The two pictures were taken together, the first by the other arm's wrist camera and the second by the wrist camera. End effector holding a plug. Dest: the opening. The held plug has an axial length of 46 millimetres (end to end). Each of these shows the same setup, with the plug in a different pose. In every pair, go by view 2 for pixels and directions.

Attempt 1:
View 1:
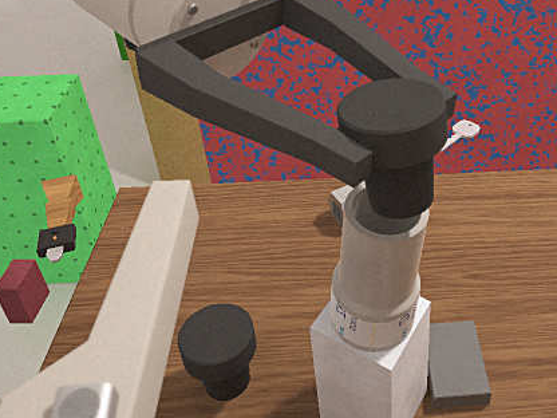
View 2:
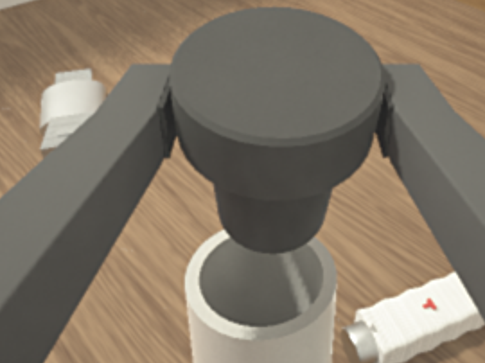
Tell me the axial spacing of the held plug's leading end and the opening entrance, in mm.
14.5

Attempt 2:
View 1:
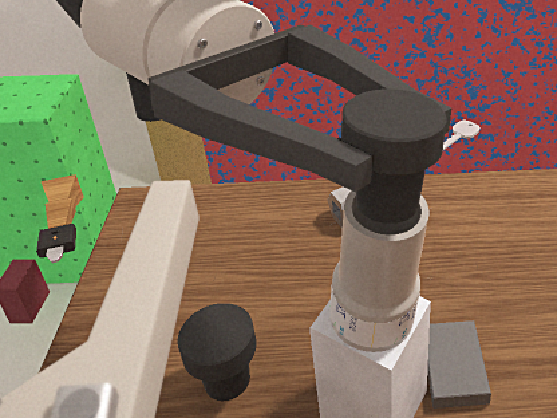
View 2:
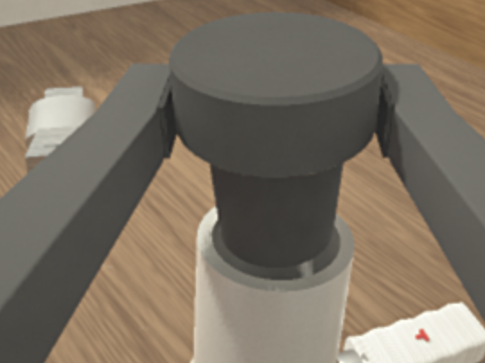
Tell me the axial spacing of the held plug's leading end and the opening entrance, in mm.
3.1

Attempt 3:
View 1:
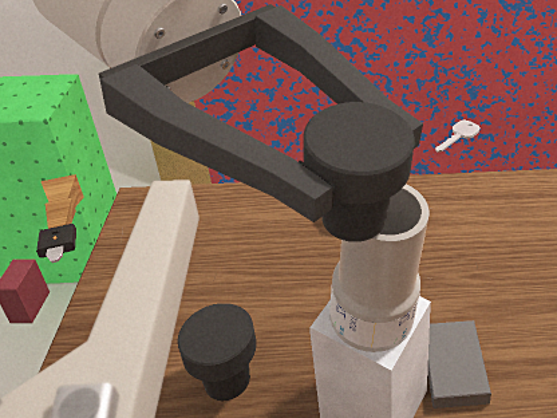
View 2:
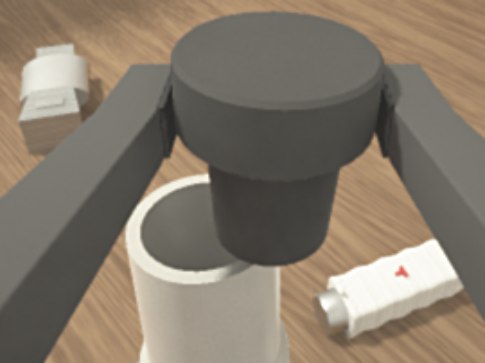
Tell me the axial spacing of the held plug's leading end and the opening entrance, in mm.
4.1

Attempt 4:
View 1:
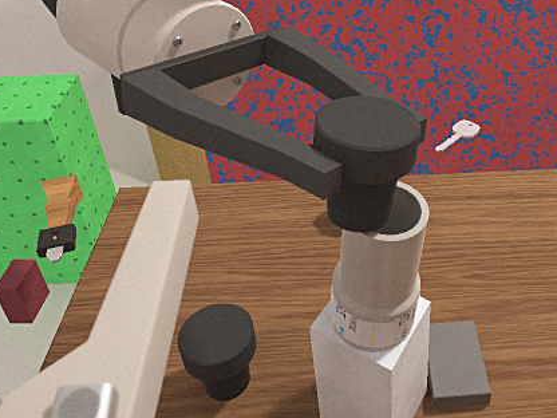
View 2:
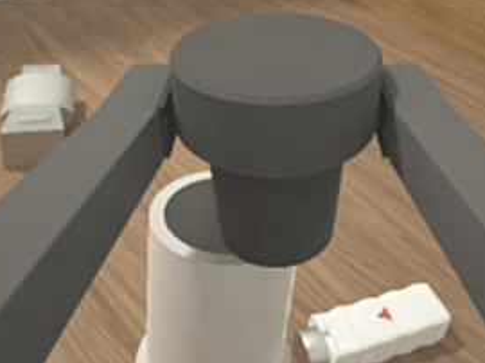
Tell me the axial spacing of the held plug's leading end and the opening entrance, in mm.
2.0
